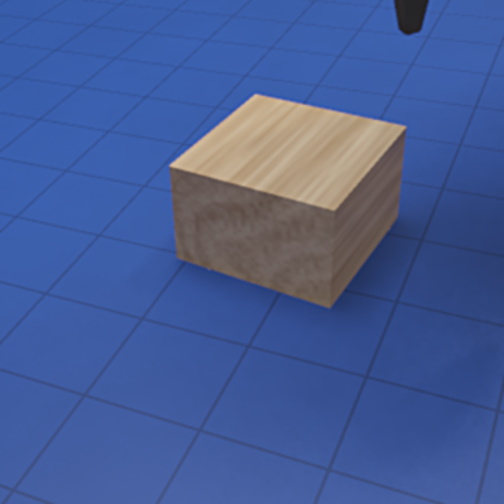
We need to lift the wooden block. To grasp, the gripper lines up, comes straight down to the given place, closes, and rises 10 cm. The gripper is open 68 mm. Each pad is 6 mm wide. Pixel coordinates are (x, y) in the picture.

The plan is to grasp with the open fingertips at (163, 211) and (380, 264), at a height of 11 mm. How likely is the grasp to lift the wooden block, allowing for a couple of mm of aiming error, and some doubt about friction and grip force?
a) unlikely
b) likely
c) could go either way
b
